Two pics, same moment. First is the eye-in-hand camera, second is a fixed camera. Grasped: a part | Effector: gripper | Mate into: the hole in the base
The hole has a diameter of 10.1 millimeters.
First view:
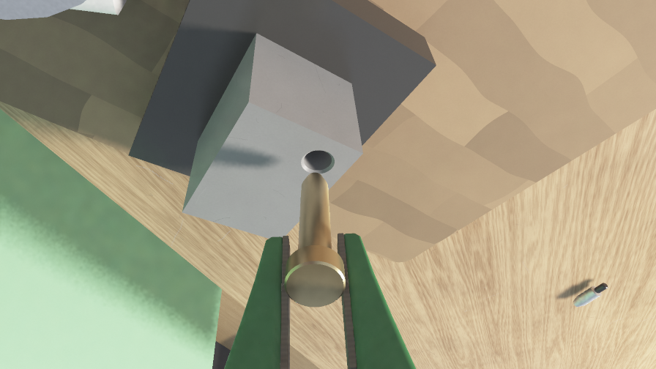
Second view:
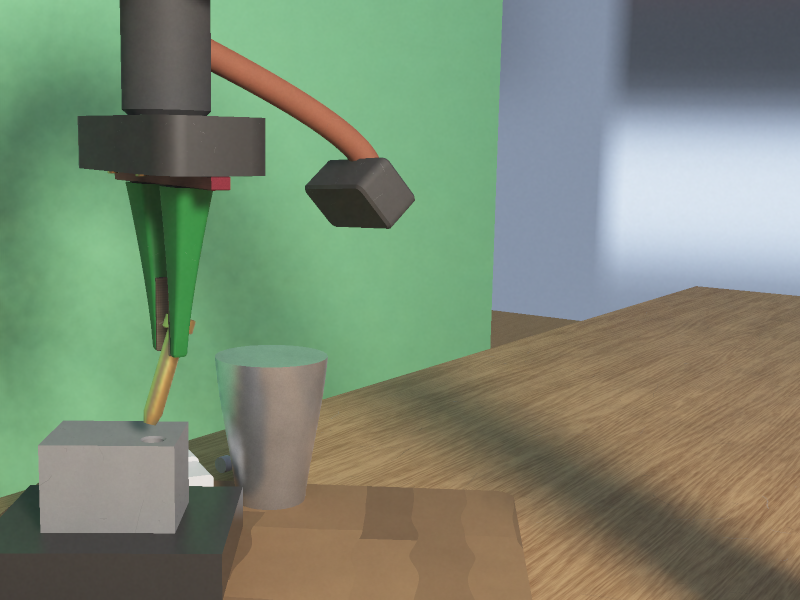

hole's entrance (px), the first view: (317, 162)
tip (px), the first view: (314, 179)
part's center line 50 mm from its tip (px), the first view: (314, 279)
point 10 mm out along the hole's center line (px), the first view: (319, 183)
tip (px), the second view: (149, 423)
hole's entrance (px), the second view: (153, 439)
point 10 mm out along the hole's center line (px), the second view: (153, 418)
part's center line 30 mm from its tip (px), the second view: (167, 362)
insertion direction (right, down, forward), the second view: [-0.02, 0.99, 0.15]
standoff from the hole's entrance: 7 mm
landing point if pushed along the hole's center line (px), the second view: (149, 438)
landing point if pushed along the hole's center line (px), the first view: (313, 164)

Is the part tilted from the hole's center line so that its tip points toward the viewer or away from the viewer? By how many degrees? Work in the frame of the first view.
away, 19 degrees

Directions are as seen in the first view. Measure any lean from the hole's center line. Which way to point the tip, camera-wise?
Toward the camera.

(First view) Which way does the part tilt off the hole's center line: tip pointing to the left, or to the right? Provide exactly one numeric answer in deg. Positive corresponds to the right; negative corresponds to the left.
+1
